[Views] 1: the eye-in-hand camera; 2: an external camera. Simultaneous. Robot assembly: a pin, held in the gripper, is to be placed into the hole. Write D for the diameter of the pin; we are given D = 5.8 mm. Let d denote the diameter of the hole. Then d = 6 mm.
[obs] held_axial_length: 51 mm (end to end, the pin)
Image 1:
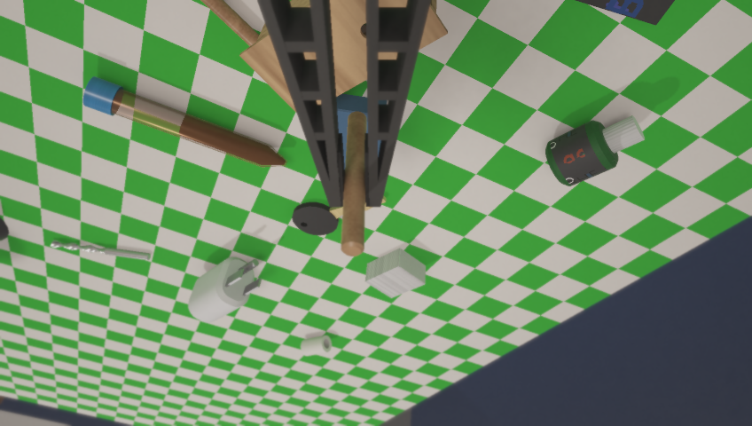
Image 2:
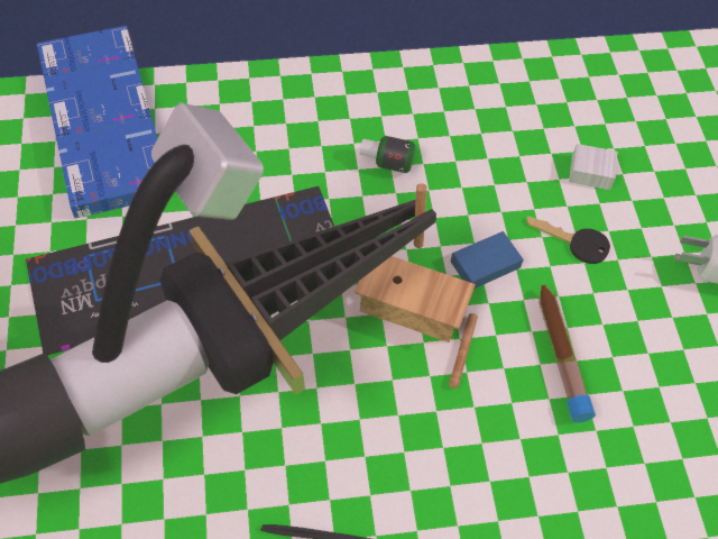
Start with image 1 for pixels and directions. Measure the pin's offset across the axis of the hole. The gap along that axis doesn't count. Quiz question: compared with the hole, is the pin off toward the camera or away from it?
Away from it
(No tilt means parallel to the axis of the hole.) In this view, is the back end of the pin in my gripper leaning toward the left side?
No
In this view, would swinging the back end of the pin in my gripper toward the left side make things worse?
No
